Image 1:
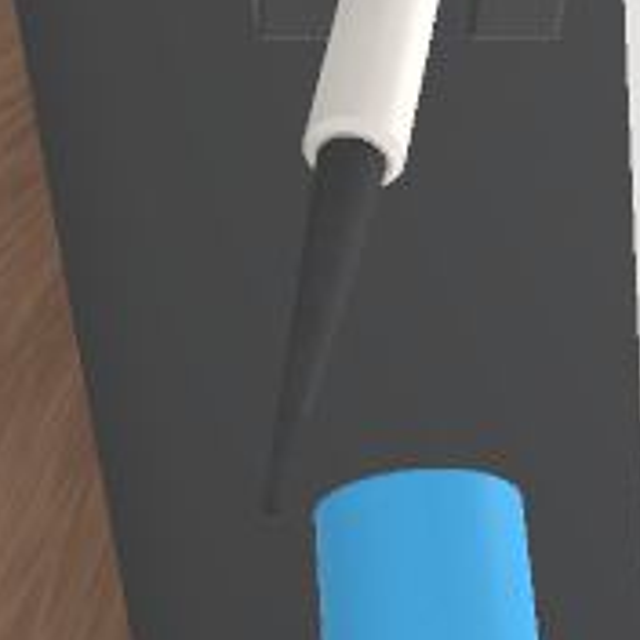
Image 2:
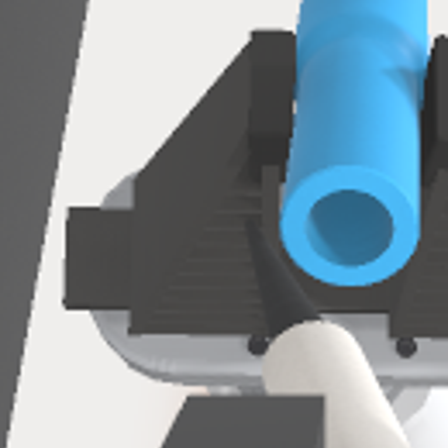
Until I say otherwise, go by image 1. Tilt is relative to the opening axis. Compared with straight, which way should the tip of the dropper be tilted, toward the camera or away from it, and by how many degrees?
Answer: Away from the camera, 10°
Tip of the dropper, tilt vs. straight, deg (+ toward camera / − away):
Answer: 10°
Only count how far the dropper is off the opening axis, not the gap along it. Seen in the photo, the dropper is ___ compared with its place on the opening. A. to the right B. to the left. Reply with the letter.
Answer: B
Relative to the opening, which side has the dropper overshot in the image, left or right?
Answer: Left
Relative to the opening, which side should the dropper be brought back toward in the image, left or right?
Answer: Right
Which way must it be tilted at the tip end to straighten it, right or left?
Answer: right
